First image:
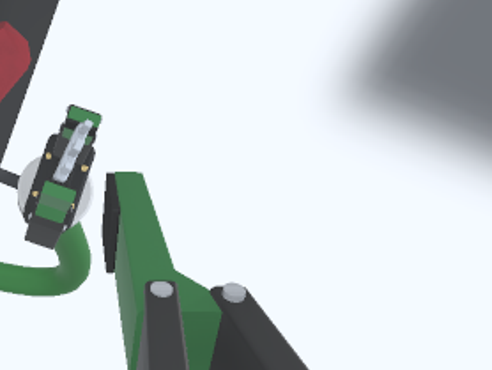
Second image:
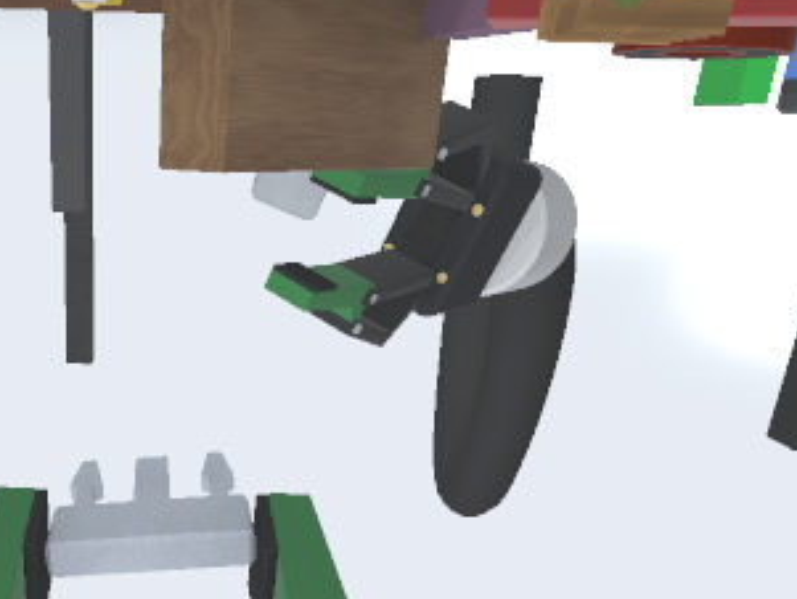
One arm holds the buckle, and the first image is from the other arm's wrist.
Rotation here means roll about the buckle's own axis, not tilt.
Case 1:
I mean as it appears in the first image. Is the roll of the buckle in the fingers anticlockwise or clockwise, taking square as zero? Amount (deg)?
Clockwise, 6 degrees
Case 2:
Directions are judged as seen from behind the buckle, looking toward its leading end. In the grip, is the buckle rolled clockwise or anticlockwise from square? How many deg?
Anticlockwise, 6 degrees
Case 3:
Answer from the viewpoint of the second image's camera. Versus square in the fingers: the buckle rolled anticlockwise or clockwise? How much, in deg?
Anticlockwise, 6 degrees
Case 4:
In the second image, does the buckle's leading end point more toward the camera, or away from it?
Away
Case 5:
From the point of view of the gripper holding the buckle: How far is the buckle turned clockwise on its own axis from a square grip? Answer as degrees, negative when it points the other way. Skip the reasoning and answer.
-6
